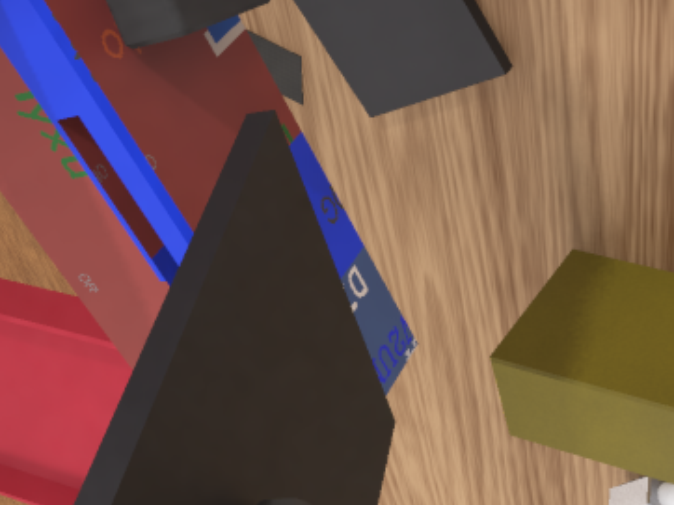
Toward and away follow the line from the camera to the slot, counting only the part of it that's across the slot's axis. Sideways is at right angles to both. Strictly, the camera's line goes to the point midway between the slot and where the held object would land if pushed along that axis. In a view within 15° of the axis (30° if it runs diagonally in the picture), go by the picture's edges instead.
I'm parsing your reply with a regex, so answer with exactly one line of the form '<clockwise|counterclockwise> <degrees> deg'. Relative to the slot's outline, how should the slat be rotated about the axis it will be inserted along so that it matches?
counterclockwise 10 deg
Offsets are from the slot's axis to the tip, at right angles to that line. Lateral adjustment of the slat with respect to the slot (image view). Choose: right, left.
Left
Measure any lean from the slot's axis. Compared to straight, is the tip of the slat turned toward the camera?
No
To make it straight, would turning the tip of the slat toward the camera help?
Yes
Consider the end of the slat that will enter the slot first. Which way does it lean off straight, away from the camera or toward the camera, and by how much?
Away from the camera, 12°
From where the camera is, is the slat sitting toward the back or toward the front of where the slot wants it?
front
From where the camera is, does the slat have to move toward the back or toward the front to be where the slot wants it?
back
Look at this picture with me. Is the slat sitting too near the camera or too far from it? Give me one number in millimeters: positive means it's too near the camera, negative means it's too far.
+18.2 mm
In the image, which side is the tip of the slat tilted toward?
Left
